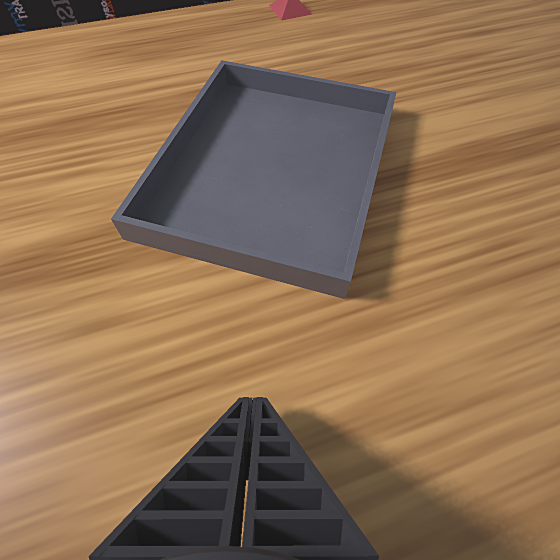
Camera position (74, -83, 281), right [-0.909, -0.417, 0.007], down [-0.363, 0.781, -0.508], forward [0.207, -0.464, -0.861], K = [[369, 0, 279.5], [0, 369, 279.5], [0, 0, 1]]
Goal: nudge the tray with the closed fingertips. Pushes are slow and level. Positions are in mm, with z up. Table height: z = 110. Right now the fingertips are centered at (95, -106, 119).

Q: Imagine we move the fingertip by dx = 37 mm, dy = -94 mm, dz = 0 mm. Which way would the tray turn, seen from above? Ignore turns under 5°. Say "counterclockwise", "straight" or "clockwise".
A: straight

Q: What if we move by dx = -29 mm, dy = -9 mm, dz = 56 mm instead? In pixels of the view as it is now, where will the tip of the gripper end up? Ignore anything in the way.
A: (347, 390)
